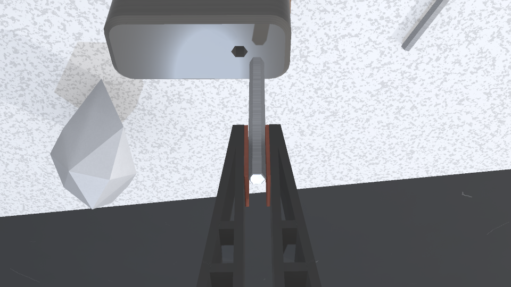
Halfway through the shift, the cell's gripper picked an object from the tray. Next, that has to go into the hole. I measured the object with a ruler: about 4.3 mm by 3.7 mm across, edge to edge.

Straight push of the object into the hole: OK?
Not yet. Tilt the object's back end 5° further from the camera, pivoting on its leading end. Shift the object 5 mm to the left. Then slide it straight in.

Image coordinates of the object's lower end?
[256, 61]

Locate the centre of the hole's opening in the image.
[239, 51]

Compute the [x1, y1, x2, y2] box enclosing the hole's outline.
[231, 45, 247, 57]

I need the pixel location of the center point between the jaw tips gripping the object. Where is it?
[256, 141]

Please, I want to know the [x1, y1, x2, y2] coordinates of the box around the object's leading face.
[249, 56, 263, 67]

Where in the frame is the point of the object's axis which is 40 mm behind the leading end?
[257, 159]

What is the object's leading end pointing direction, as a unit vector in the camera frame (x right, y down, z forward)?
[0.00, -0.69, 0.72]

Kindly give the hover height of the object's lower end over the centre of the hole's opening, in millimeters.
5 mm

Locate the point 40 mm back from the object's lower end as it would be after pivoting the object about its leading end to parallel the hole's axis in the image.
[256, 168]

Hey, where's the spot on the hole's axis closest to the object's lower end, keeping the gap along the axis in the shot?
[239, 61]

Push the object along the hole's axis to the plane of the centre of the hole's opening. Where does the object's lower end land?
[256, 51]
